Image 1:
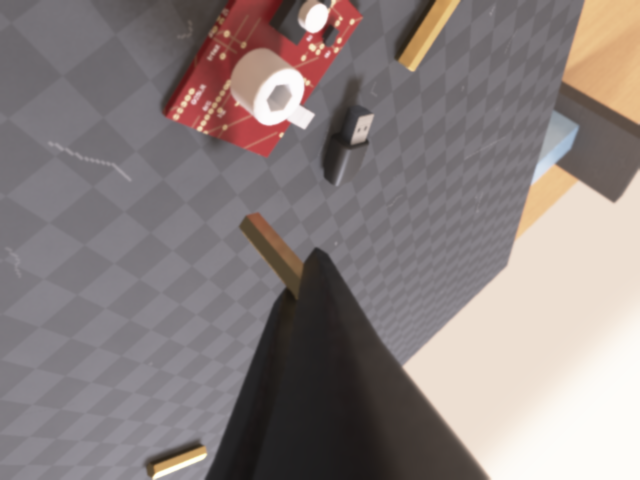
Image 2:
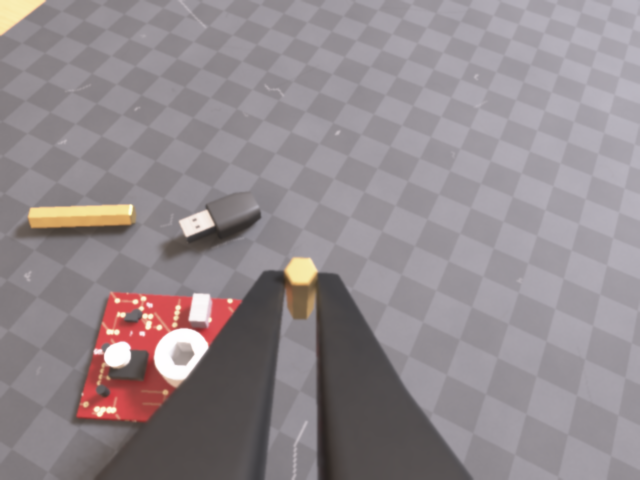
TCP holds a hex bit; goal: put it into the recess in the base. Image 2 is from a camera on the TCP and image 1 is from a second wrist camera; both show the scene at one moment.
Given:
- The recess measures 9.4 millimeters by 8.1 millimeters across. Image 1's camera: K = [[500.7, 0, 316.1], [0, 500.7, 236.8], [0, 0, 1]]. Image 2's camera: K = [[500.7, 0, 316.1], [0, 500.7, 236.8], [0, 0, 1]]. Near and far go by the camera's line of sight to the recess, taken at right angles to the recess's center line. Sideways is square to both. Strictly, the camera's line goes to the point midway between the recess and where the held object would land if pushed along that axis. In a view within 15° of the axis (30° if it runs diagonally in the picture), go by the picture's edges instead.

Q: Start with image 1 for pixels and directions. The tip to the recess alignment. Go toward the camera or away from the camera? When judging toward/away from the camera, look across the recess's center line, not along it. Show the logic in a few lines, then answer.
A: Image 1: tip at x=250, y=222, recess at x=280, y=97
Image 2: tip at x=300, y=308, recess at x=180, y=353
Let g be the gap along the axis, d the offset away from image 1's camera, and s the offset downward in image 1
s ≈ 32.6 mm
In image 1 it looks 16.2 mm out along the axis: 0.76 g + 0.64 d - 0.1 s = 16.2
In image 2 it looks 40.3 mm across the axis (right is positive): 0.81 d + 0.59 s = 40.3
Solving: g = 3.7 mm, d = 26.0 mm
Answer: toward
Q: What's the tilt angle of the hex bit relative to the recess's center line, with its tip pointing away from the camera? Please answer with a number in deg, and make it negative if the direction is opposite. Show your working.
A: Tip at x=250, y=222
20 mm back along its center line: x=283, y=261
If it were straight, that would be at x=287, y=262
The difference has a component of 3.8 px toward the camera
At about 1.59 px/mm, that's 3.8 / 1.59 = 2.4 mm
Its rear end leans asin(2.4 / 20) = 7° that way, so its tip points away from the camera
Answer: 7
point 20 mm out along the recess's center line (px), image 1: x=326, y=136
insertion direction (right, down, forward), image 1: [-0.63, -0.63, 0.46]
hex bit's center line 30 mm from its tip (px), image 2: x=300, y=281
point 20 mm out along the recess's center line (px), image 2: x=168, y=333
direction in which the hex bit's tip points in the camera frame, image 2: [-0.03, 0.39, 0.92]
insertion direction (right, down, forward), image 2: [-0.05, 0.50, 0.86]
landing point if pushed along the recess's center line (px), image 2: x=300, y=312
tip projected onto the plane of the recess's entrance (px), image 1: x=243, y=215
